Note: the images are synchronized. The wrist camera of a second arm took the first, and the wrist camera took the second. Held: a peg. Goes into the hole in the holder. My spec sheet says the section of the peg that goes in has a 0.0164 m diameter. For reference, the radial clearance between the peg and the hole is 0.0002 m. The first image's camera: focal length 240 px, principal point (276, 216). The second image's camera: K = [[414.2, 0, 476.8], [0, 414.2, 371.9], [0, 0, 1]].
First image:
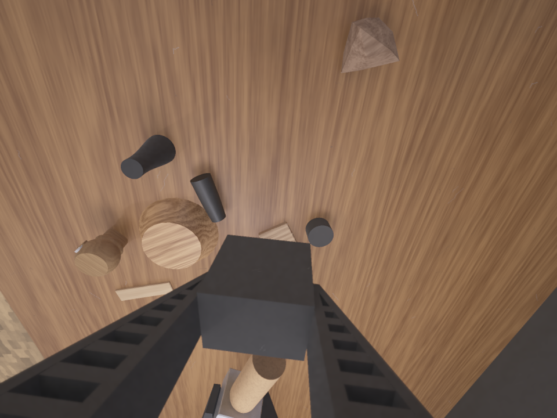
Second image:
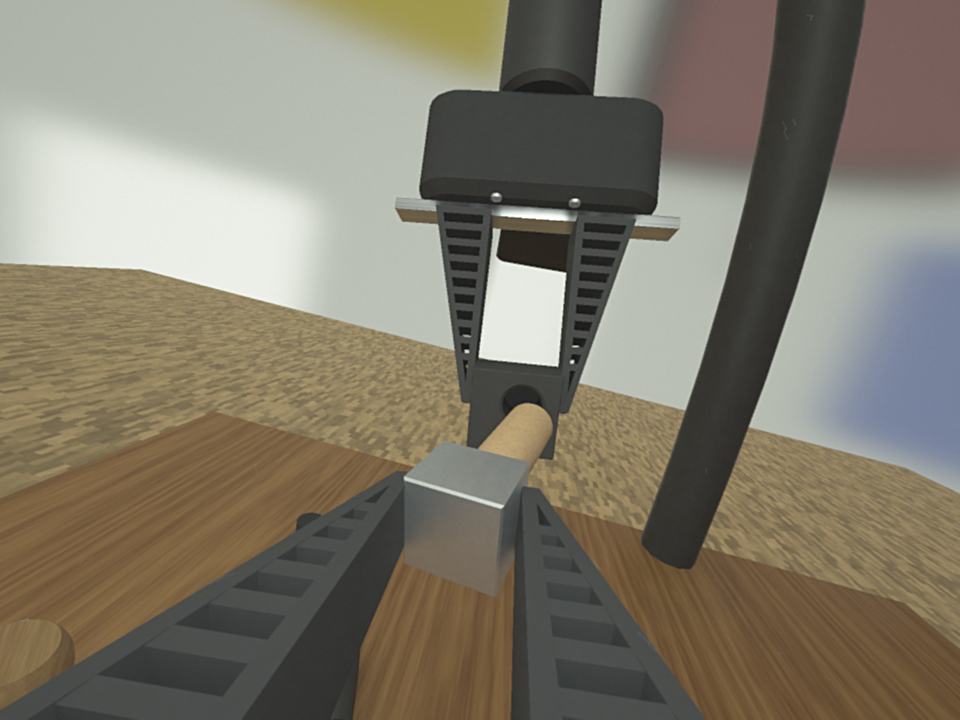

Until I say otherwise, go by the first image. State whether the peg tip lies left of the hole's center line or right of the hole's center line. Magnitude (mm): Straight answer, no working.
Right, 2.6 mm
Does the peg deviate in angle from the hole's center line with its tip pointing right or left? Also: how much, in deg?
Right, 16°
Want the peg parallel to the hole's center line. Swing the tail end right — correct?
Yes
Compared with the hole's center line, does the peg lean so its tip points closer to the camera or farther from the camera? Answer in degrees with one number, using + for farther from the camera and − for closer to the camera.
-8
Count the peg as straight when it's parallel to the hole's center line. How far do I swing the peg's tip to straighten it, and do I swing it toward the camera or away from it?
8°, away from the camera
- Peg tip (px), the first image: (269, 359)
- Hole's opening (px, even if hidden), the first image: (266, 323)
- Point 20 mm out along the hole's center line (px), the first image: (264, 354)
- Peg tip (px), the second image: (529, 425)
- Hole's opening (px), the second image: (522, 406)
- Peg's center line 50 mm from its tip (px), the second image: (476, 499)
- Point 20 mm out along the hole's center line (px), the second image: (522, 420)
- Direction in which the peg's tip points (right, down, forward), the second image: [0.38, -0.26, 0.89]
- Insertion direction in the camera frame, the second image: [0.10, -0.17, 0.98]
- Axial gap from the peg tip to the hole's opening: 24.0 mm
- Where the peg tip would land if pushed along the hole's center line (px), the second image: (528, 408)
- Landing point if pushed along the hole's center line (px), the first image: (272, 324)
